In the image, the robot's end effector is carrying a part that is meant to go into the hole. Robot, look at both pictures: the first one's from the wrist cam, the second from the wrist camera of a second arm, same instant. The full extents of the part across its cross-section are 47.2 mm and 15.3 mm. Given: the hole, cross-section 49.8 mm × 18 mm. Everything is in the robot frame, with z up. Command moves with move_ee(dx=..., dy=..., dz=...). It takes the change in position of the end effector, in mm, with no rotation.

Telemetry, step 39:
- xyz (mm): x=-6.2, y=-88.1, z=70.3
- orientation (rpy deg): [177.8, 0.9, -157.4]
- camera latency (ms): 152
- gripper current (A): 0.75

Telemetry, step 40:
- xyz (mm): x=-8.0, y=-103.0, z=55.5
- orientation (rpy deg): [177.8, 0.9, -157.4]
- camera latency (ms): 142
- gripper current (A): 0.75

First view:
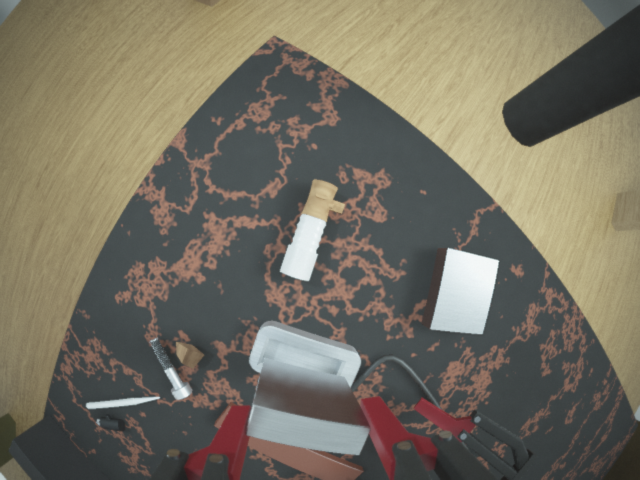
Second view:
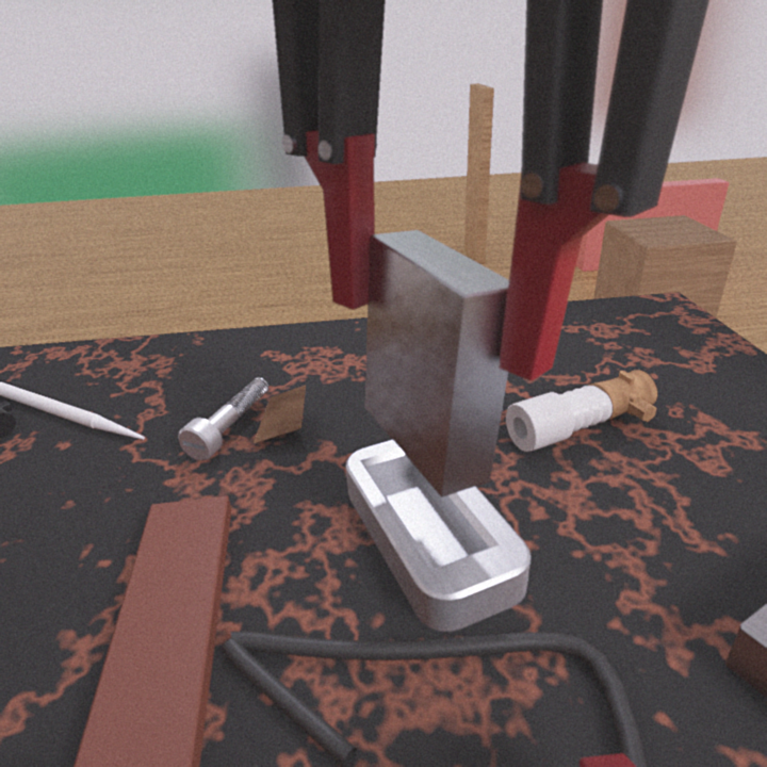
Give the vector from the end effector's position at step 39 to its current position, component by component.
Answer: x=-1.8, y=-14.9, z=-14.8
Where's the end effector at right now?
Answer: x=-8.0, y=-103.0, z=55.5
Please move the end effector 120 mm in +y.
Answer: move_ee(dx=0.0, dy=120.0, dz=0.0)
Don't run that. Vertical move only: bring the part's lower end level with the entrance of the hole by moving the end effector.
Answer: move_ee(dx=0.0, dy=0.0, dz=-21.6)
